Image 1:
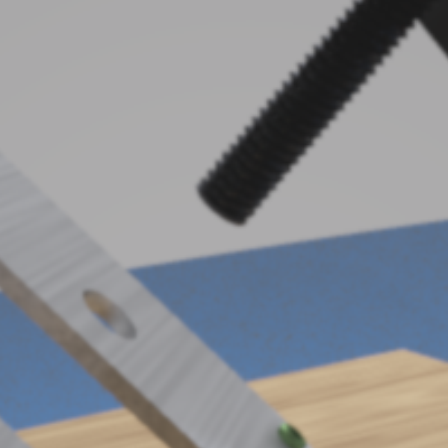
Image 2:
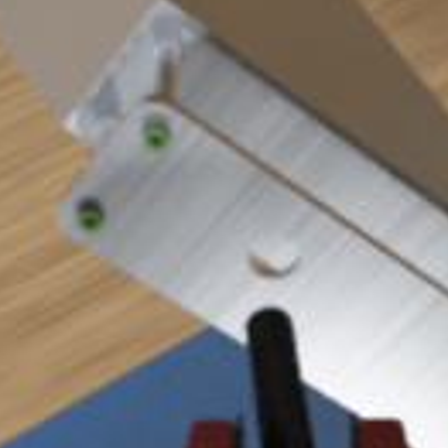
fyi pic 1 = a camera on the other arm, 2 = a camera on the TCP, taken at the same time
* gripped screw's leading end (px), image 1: (220,205)
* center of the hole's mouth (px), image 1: (110,314)
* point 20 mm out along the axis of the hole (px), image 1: (214,201)
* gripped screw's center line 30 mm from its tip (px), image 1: (378,20)
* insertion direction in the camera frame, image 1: [-0.67, 0.67, 0.33]
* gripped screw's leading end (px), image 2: (269,325)
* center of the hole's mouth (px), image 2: (273,257)
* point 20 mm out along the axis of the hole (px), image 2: (273,328)
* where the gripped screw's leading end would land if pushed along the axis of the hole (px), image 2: (269,254)
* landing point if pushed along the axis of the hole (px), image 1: (115,319)

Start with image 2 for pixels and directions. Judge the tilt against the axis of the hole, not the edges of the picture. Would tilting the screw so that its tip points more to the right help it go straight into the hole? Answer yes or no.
yes

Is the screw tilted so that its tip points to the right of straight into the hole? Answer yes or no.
no
